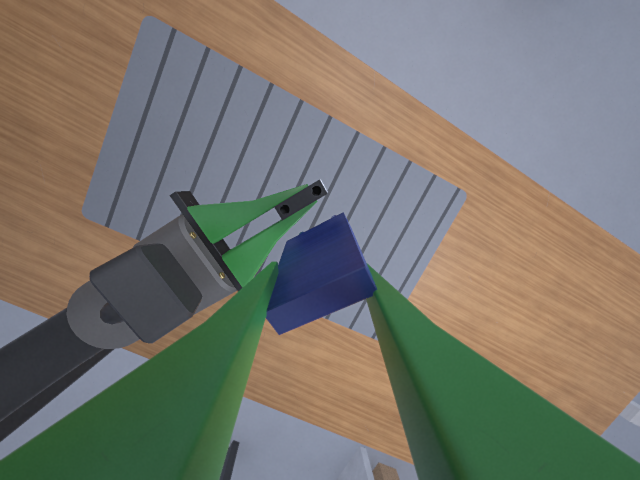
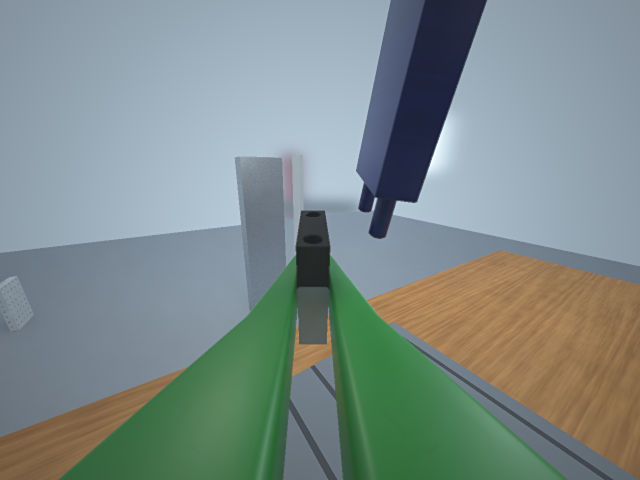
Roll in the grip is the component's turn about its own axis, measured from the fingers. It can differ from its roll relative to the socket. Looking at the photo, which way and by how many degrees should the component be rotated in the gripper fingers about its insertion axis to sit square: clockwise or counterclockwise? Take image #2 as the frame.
clockwise, 28°
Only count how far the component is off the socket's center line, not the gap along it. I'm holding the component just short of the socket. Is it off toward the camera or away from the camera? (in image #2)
It's off away from the camera.
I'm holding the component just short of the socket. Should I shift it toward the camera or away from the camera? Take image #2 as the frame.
I should shift it toward the camera.
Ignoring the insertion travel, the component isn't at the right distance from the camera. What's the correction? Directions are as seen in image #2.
Bring it closer to the camera.
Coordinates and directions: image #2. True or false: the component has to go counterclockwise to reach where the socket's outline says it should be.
True.
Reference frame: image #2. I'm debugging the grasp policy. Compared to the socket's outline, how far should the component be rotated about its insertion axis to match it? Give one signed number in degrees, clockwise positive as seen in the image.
-2°
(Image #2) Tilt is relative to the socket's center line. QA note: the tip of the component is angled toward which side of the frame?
Left
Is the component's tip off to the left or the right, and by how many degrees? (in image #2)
The left, 7°
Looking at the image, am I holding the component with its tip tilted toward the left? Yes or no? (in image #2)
Yes
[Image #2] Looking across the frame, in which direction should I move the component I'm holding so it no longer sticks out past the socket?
To the left.
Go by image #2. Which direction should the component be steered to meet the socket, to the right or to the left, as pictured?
It should be steered to the left.
